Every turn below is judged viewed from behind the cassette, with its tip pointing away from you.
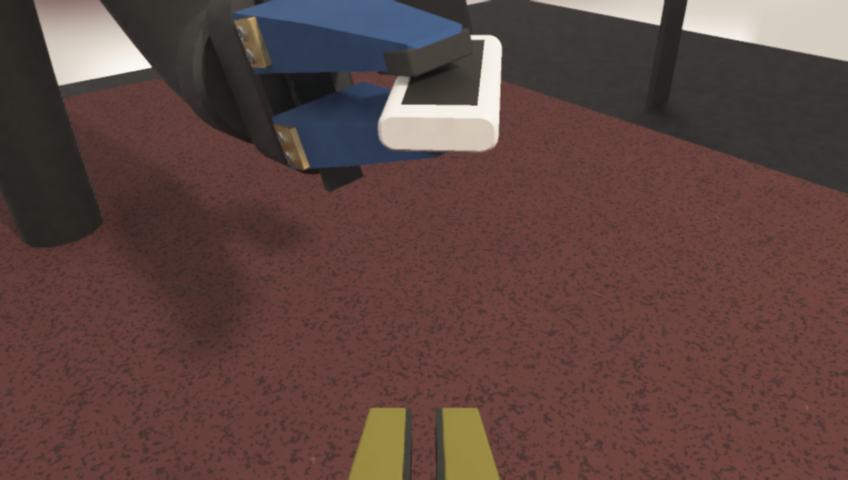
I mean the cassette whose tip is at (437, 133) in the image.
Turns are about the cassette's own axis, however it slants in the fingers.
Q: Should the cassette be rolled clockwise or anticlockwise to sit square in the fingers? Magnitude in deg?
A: 13° clockwise

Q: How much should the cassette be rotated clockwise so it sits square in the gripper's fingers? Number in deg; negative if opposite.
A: 13
